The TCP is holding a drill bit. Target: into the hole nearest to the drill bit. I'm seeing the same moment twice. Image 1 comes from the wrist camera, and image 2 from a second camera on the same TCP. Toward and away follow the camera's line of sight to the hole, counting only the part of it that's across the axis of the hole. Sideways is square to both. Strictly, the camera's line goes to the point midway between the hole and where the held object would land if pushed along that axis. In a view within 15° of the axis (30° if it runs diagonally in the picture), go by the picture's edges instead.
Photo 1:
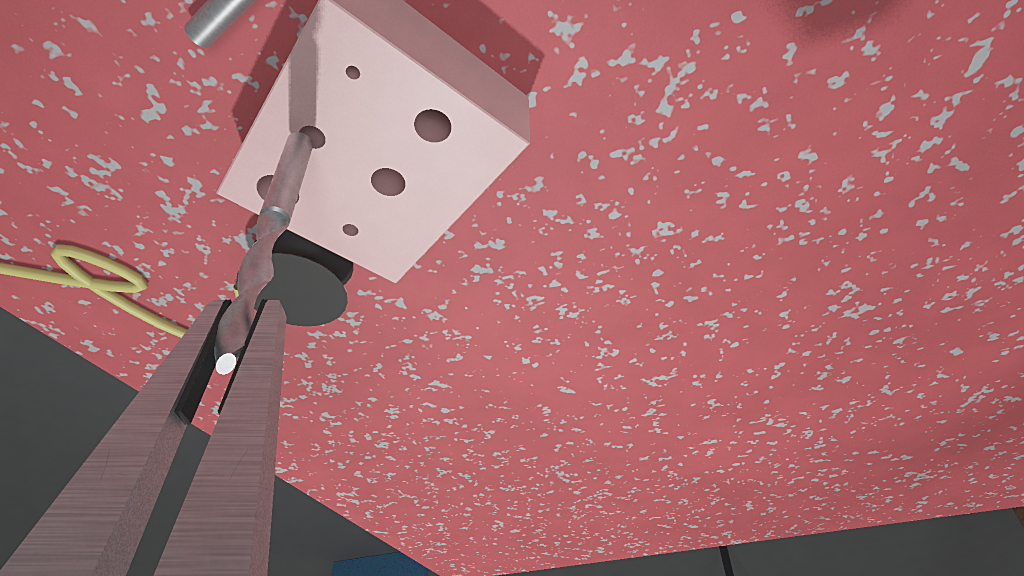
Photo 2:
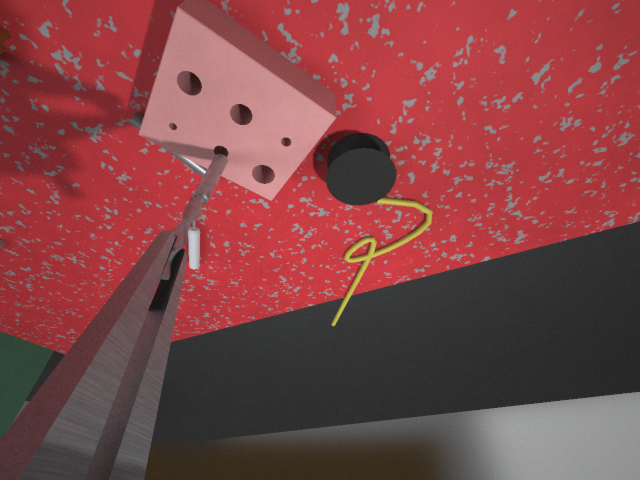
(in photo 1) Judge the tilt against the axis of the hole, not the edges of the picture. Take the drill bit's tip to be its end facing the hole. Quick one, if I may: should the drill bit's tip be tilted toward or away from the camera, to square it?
Toward
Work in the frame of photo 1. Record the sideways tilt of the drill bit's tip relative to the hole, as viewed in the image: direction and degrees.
Left, 3°
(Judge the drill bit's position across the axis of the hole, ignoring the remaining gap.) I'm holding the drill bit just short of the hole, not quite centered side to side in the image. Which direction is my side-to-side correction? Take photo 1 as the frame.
Rightward.
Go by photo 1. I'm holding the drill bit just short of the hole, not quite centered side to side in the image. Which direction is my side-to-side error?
Leftward.
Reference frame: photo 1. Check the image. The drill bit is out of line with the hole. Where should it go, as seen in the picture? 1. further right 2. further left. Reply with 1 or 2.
1
